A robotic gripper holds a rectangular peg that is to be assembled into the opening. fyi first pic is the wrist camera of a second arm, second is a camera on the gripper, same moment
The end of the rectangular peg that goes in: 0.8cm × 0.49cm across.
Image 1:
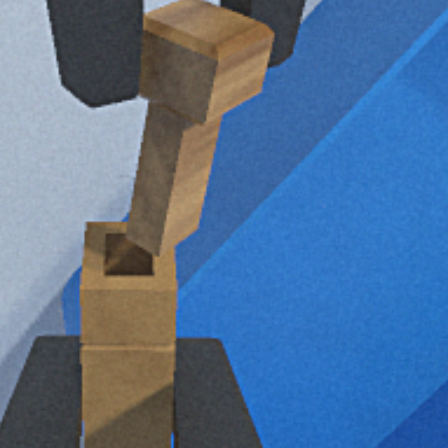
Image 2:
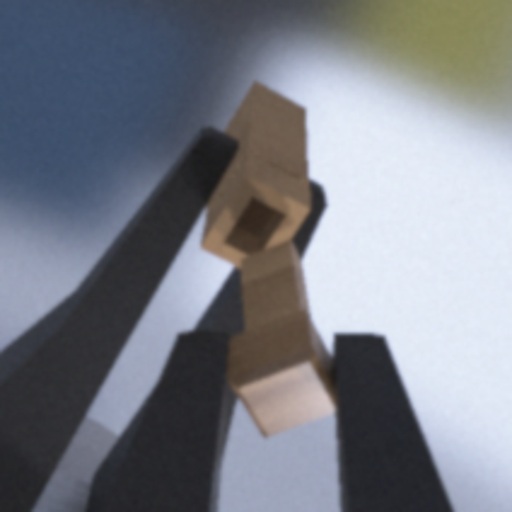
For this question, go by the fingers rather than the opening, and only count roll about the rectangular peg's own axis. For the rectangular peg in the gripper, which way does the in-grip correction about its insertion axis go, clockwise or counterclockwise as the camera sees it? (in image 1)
clockwise
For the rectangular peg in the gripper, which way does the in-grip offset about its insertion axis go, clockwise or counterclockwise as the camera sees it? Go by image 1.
counterclockwise
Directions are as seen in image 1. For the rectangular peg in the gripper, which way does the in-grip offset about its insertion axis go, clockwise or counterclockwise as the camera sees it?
counterclockwise
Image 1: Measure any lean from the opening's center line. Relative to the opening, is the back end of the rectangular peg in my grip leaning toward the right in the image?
Yes
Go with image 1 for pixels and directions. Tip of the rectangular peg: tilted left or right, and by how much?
Left by 8°
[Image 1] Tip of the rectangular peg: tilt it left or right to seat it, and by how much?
Right by 8°
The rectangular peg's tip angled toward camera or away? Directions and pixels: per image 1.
away
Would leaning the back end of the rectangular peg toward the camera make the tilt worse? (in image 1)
Yes
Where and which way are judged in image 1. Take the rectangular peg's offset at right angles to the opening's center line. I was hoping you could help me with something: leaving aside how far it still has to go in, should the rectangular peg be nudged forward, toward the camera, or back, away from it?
back
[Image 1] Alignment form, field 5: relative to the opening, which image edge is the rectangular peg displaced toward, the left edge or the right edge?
Right edge
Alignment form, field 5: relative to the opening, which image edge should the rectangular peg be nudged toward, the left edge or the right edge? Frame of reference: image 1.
Left edge
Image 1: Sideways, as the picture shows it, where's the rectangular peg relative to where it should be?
Too far right
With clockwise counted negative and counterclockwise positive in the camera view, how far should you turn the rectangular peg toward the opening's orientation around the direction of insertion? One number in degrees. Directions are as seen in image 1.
+37°
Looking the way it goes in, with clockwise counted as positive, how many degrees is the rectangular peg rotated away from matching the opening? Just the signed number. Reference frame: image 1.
+37
